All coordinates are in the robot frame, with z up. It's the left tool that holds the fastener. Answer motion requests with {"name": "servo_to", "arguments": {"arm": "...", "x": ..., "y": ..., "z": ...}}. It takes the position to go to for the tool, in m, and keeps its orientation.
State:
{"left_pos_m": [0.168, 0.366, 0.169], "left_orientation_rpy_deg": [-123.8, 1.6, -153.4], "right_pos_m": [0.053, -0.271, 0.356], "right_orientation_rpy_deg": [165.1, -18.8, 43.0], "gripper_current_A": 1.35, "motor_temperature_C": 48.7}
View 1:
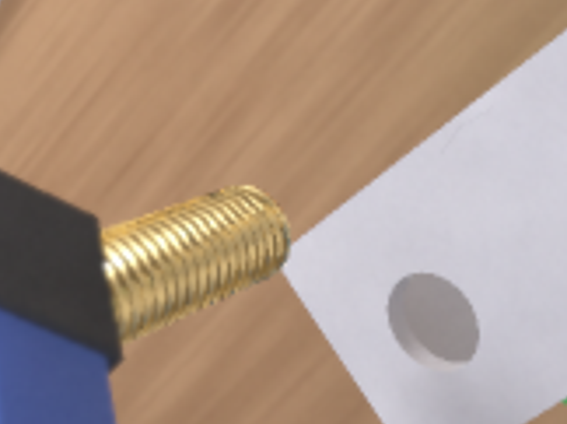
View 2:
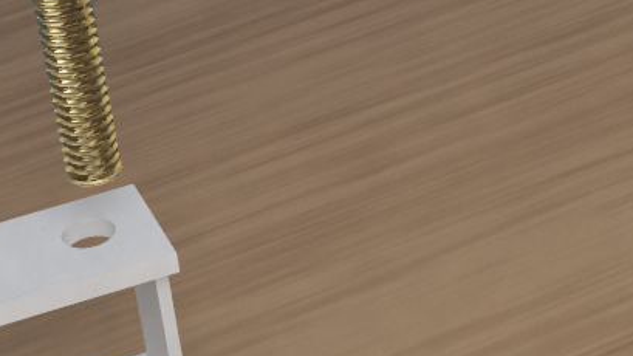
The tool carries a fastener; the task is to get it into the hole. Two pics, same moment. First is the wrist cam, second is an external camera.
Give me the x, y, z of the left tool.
[0.168, 0.366, 0.169]
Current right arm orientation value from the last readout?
[165.1, -18.8, 43.0]
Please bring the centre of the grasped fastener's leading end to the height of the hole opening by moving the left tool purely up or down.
{"name": "servo_to", "arguments": {"arm": "left", "x": 0.168, "y": 0.366, "z": 0.144}}
